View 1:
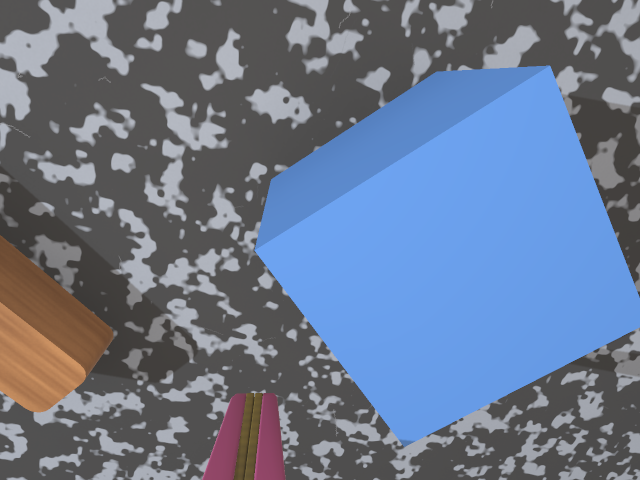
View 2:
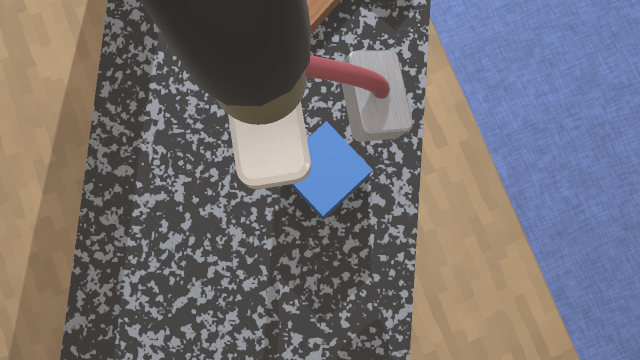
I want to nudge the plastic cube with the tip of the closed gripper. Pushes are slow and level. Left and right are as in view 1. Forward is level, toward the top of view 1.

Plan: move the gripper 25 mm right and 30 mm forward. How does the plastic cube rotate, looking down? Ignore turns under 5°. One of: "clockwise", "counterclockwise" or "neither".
clockwise
